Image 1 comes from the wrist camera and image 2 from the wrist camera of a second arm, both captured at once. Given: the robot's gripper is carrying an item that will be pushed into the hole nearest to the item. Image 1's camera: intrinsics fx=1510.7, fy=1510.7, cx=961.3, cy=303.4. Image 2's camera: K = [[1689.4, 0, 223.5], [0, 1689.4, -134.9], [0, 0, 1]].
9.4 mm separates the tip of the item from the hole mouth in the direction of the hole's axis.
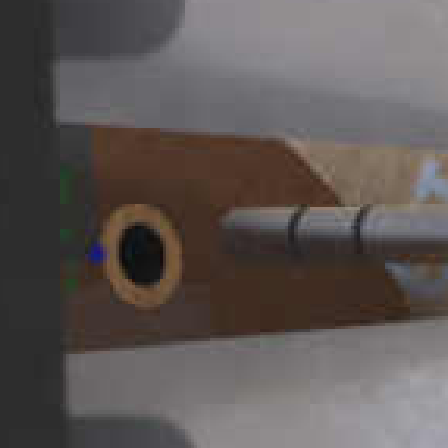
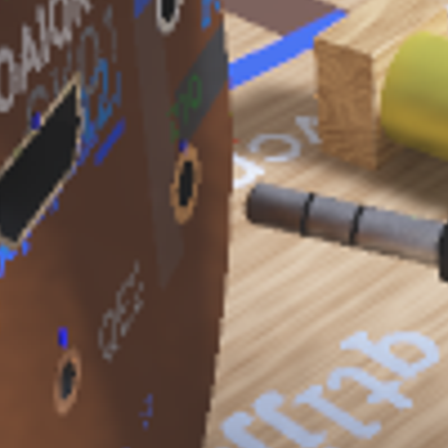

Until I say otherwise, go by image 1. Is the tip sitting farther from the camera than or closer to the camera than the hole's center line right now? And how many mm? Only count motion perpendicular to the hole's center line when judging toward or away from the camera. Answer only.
2.7 mm farther
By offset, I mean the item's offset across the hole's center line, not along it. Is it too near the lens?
No
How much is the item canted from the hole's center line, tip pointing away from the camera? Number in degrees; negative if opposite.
-3.1
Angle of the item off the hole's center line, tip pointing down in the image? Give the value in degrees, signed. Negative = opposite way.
-5.0
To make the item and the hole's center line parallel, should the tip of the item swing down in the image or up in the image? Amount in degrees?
5.0 degrees down
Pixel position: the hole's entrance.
(141, 255)
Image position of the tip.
(231, 236)
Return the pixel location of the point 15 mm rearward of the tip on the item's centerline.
(356, 235)
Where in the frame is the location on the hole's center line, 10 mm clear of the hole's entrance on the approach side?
(220, 246)
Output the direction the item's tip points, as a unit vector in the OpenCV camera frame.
[-0.98, 0.00, 0.17]
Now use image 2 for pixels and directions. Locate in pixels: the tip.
(250, 201)
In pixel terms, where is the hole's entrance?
(185, 183)
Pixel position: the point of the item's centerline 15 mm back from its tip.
(347, 223)
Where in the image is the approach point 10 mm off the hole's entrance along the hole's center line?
(250, 191)
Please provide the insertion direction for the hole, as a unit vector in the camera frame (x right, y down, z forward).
[-0.95, -0.05, 0.31]
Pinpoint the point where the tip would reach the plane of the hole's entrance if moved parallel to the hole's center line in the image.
(189, 194)
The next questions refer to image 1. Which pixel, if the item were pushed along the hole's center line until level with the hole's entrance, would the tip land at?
(159, 244)
